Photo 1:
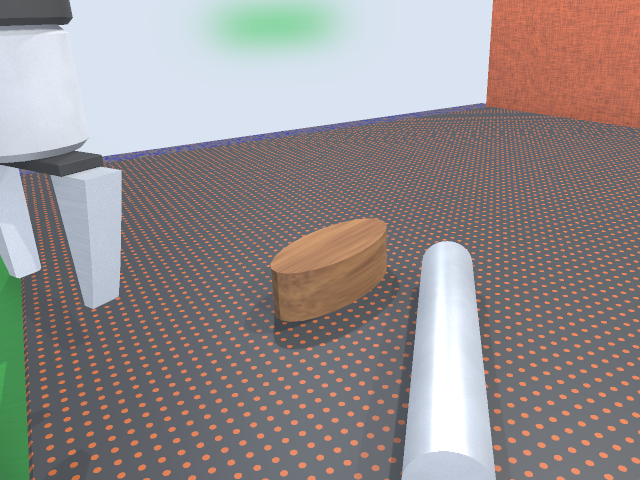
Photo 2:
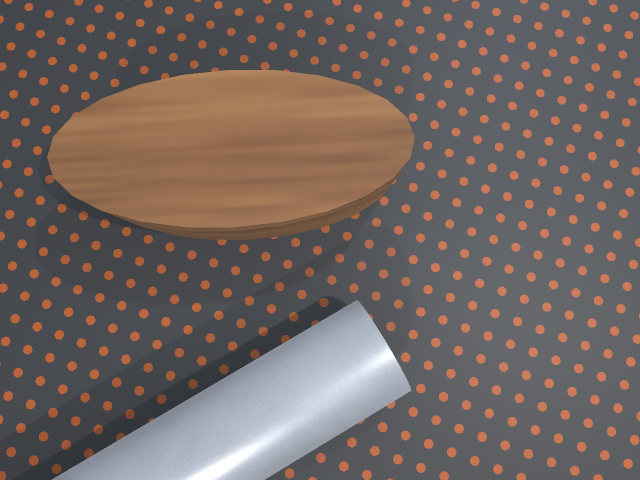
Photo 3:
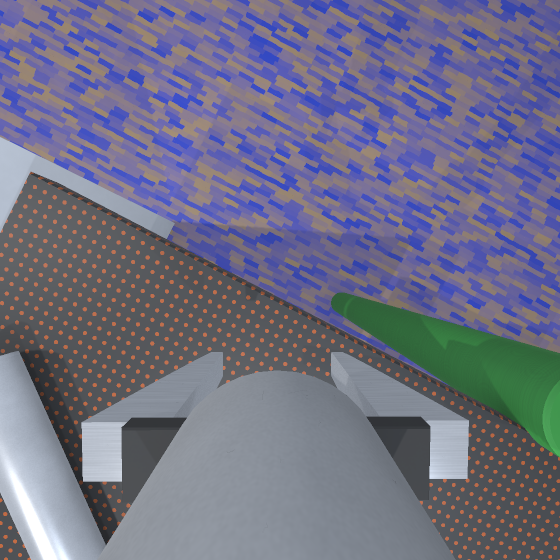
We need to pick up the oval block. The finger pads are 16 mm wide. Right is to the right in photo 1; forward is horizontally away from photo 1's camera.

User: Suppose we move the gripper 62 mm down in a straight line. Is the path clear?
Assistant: No.
